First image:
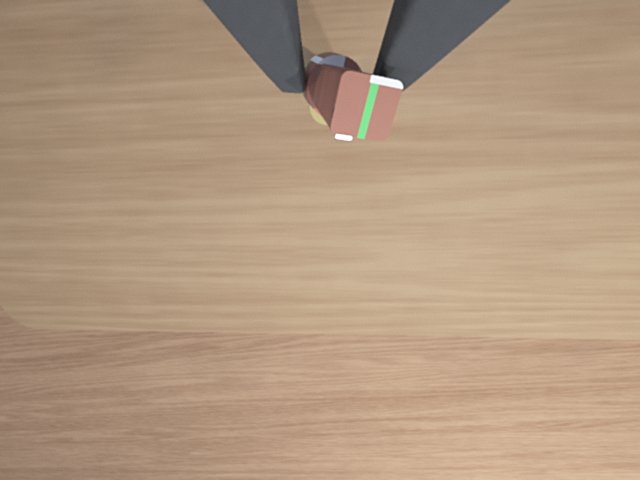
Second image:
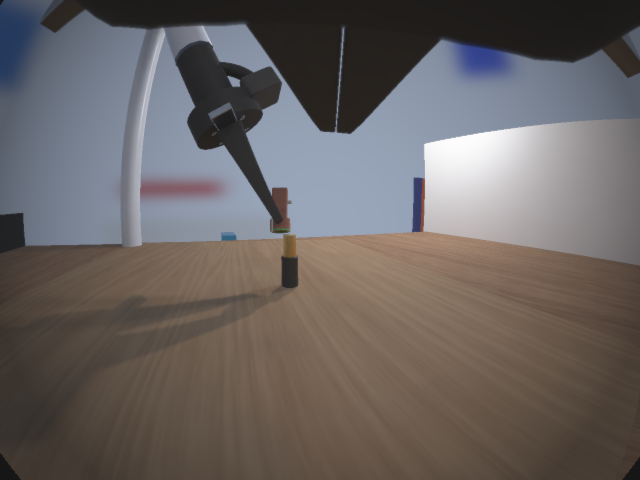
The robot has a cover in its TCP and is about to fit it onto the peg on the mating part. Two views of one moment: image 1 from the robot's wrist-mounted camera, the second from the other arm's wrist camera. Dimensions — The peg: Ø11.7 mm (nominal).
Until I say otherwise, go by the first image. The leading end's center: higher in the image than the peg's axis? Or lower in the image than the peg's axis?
higher
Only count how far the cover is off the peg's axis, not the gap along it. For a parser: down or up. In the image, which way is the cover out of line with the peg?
up
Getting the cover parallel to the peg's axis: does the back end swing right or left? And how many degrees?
left, 16°
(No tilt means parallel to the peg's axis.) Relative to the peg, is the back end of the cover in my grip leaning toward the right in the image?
Yes
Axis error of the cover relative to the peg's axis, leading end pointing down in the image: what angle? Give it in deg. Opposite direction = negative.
-1
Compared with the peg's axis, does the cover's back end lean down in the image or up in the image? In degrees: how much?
down, 1°
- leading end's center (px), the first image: (327, 82)
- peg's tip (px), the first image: (326, 107)
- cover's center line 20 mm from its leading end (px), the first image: (343, 93)
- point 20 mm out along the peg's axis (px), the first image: (323, 121)
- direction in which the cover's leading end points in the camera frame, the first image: [-0.20, -0.53, 0.82]
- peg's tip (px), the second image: (289, 234)
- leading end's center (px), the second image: (280, 231)
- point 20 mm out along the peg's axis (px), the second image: (289, 212)
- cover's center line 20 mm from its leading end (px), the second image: (280, 210)
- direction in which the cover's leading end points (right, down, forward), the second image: [0.04, 0.99, -0.17]
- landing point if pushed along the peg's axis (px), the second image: (280, 234)
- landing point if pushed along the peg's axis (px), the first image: (327, 81)
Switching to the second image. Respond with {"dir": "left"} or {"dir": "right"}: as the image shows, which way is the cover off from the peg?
{"dir": "left"}
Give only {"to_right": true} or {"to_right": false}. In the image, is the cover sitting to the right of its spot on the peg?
{"to_right": false}
